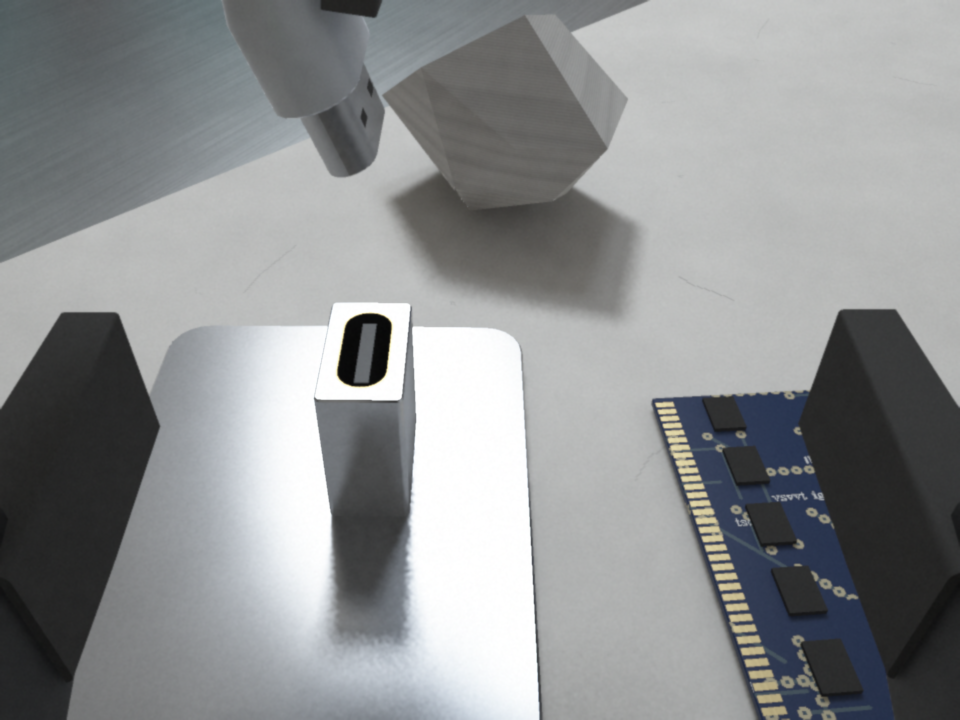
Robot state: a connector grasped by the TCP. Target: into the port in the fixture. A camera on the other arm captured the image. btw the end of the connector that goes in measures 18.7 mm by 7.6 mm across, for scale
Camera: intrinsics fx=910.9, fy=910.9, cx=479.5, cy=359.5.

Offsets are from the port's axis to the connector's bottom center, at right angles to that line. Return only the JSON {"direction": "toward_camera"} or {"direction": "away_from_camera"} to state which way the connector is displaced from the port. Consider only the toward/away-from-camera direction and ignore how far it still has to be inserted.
{"direction": "away_from_camera"}
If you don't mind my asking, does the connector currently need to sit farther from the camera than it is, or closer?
closer
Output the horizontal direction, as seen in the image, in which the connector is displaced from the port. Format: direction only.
right
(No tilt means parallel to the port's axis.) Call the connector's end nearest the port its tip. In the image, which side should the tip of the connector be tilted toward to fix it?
Left
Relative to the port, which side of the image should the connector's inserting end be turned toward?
Left
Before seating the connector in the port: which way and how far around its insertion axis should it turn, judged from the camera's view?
counterclockwise 2°
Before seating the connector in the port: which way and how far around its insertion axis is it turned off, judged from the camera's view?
clockwise 2°
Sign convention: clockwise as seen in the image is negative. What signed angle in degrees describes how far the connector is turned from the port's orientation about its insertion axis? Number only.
-2
